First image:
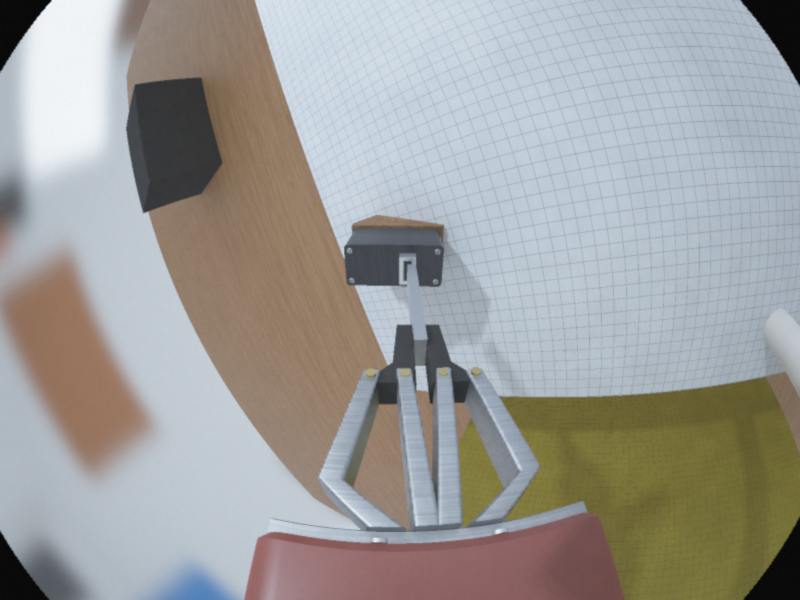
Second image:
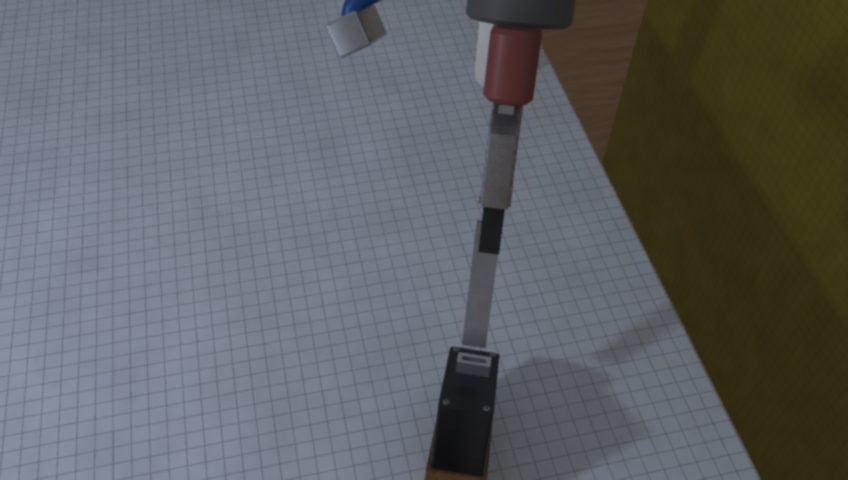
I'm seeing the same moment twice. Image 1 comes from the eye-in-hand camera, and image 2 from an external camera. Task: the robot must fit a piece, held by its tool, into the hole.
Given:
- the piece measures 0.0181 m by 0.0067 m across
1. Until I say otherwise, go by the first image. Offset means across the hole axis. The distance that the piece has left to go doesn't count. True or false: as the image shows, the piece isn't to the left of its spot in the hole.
True
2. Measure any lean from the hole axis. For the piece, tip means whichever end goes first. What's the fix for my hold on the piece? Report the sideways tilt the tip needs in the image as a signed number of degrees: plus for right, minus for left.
2°
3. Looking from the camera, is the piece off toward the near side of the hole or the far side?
Near side
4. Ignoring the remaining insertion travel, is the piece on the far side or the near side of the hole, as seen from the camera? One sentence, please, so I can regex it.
It is on the near side.
